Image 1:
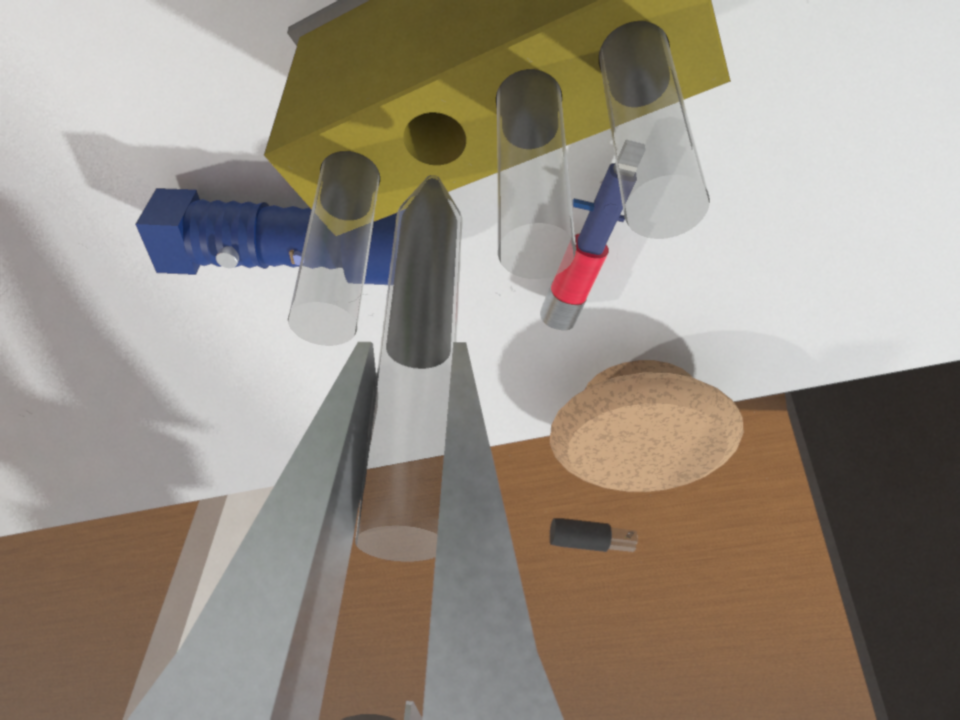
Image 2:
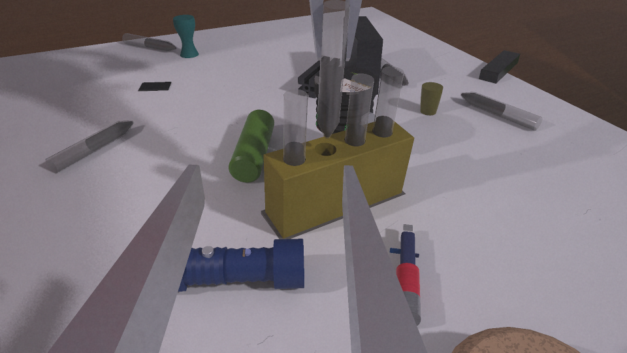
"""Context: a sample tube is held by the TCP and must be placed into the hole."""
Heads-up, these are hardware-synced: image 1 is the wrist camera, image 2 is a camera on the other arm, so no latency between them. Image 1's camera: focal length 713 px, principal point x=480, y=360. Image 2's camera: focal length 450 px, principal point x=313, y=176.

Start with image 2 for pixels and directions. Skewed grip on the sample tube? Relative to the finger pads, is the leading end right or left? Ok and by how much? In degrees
0 deg

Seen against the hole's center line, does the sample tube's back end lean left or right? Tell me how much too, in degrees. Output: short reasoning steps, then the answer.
Leading end at x=327, y=137
50 mm back along its center line: x=332, y=64
If it were straight, that would be at x=332, y=64
The difference has a component of 0.5 px left
At about 1.78 px/mm, that's 0.5 / 1.78 = 0.3 mm
Its back end leans asin(0.3 / 50) = 0° that way
Answer: 0 deg

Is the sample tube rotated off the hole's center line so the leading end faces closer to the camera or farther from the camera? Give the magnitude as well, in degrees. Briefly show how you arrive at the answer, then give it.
If it were straight, the sample tube would be seen about 55° from end-on
It's seen about 55° from end-on
Its back end leans 55 - 55 = 0°
Answer: 0 deg

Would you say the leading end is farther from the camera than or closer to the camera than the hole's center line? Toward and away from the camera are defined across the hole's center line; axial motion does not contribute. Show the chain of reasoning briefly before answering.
Image 2: leading end at x=327, y=137, hole at x=325, y=149
Image 1: leading end at x=433, y=181, hole at x=434, y=139
Let g be the gap along the axis, d the offset away from image 2's camera, and s the offset to the right in image 2
s ≈ 0.3 mm
In image 2 it looks 7.7 mm out along the axis: 0.8 g + 0.6 d = 7.7
In image 1 it looks 8.7 mm out along the axis: 0.59 g - 0.8 d + 0.01 s = 8.7
Solving: g = 11.4 mm, d = -2.4 mm
Answer: closer
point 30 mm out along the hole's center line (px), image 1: x=427, y=232
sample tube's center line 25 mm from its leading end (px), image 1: x=425, y=263
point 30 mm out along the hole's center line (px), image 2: x=328, y=109
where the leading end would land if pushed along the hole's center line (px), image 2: x=325, y=151
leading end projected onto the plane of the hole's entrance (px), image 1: x=435, y=148

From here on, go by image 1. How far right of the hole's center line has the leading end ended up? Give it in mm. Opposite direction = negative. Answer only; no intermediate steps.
0.3
